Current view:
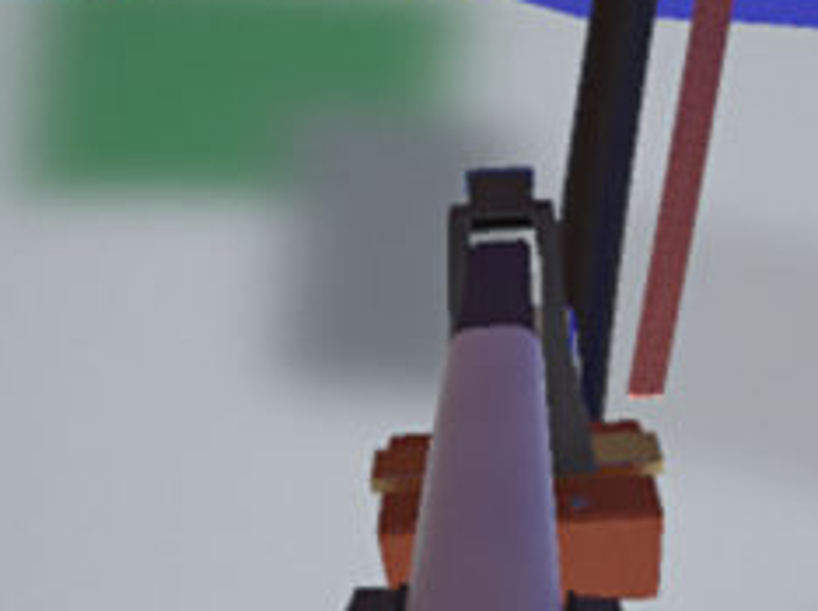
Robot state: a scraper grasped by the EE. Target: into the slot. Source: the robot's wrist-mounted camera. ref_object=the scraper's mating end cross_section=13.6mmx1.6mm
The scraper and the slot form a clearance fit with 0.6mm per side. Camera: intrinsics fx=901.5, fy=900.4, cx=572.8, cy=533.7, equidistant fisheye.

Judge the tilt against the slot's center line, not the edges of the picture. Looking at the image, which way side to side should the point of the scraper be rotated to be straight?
Left

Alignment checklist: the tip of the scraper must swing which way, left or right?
left
